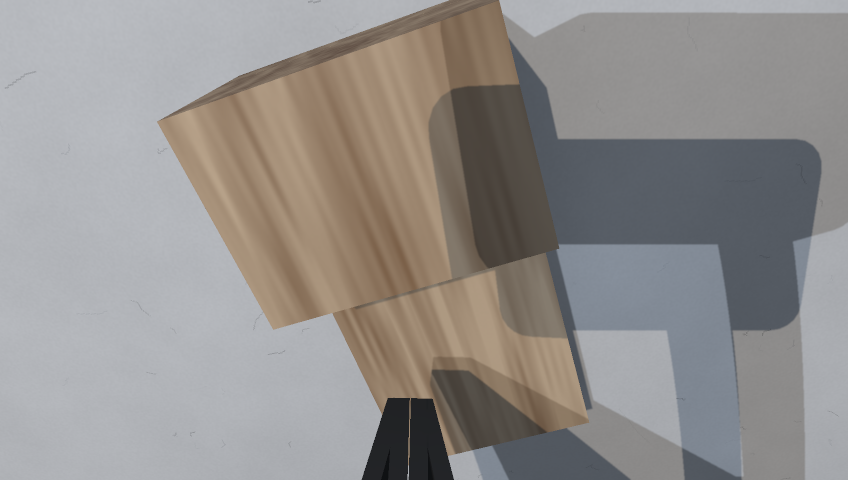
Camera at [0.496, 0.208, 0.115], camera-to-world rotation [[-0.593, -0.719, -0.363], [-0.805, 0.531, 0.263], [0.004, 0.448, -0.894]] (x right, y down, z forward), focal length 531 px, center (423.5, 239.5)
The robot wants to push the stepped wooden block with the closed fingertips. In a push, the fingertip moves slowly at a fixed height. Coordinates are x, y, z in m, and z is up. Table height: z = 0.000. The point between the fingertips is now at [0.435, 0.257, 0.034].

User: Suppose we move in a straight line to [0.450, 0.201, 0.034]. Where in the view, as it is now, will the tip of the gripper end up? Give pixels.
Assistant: [624, 197]

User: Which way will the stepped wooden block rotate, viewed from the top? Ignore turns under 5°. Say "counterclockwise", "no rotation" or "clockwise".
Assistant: no rotation
